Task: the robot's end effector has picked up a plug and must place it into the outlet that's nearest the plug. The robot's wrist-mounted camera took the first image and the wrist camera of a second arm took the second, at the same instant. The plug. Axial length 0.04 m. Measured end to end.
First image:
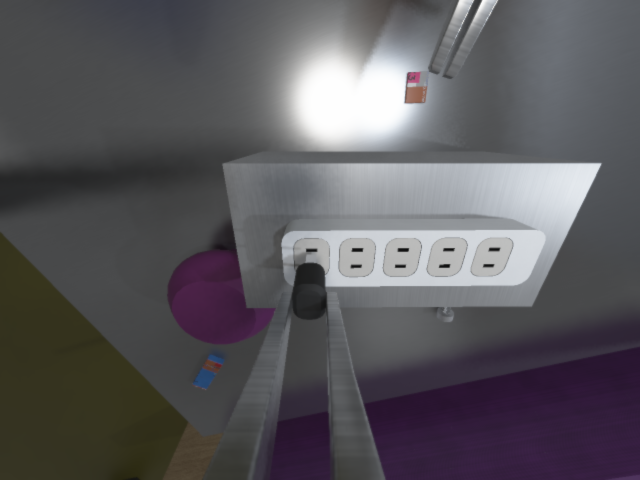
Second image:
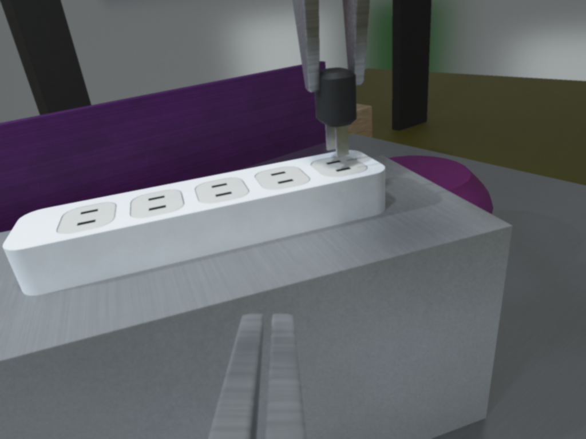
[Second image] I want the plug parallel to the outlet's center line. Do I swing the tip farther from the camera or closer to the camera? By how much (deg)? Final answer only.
0°
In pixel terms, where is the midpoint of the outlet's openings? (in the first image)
x=311, y=258
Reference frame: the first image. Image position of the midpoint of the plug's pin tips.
x=311, y=263
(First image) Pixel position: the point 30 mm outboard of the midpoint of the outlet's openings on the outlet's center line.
x=310, y=284
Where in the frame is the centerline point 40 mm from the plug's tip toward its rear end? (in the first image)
x=308, y=305
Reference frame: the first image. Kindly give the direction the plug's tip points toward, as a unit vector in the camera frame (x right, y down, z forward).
[0.00, -0.41, 0.91]
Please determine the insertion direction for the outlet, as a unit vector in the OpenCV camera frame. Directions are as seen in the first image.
[-0.01, -0.42, 0.91]
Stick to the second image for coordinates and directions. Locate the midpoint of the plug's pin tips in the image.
x=337, y=152
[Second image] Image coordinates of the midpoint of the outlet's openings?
x=338, y=165
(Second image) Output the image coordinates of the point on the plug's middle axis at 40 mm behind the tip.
x=334, y=71
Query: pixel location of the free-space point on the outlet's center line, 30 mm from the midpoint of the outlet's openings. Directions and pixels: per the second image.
x=335, y=107
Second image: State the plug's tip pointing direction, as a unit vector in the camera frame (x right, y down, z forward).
[0.09, 0.90, 0.43]
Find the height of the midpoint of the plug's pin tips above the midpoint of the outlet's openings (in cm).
0.70 cm
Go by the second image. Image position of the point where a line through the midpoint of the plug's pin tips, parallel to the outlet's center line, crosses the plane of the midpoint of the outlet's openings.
x=338, y=165
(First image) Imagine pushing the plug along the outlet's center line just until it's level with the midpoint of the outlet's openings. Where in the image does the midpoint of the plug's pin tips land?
x=311, y=258
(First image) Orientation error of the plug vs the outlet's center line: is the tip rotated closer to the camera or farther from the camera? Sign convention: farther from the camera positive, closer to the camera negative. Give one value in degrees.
0
